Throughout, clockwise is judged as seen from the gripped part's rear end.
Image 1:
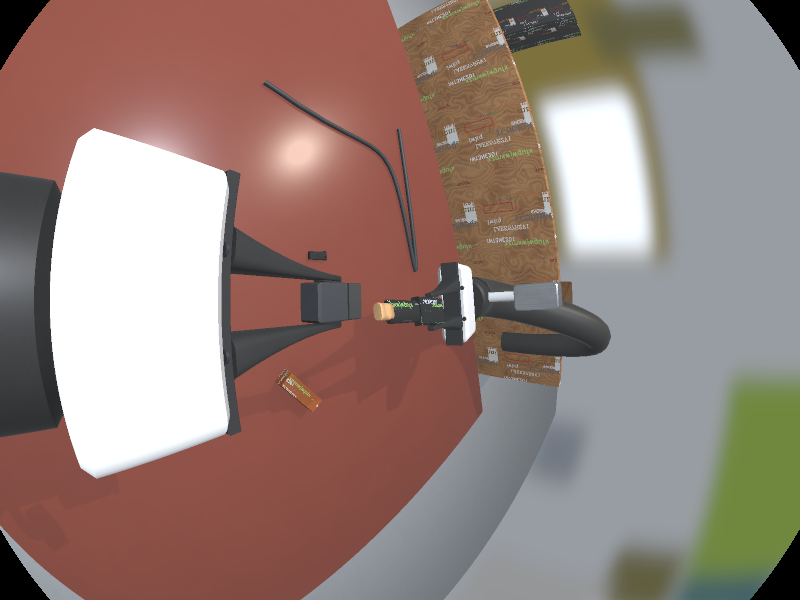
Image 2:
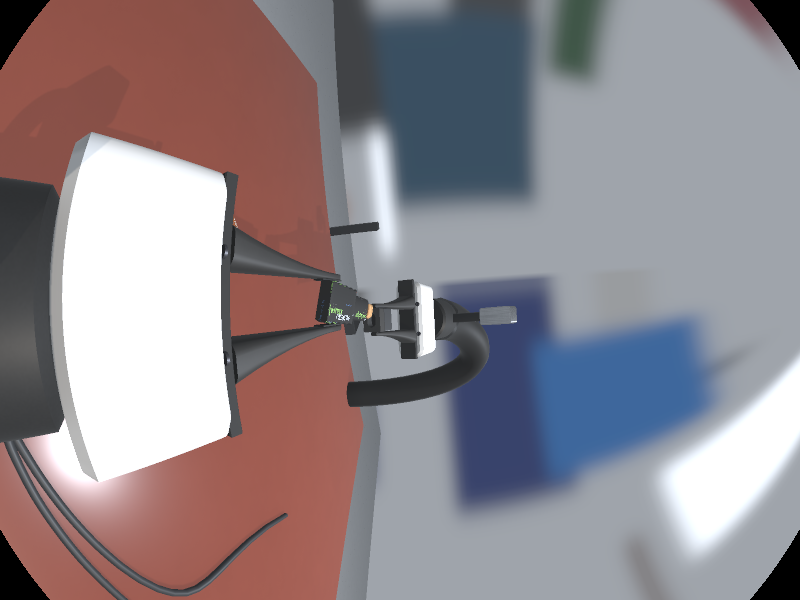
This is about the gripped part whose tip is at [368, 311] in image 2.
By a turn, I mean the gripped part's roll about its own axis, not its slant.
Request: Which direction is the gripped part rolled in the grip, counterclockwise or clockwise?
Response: clockwise

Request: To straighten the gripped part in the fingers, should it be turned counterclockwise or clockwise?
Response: counterclockwise
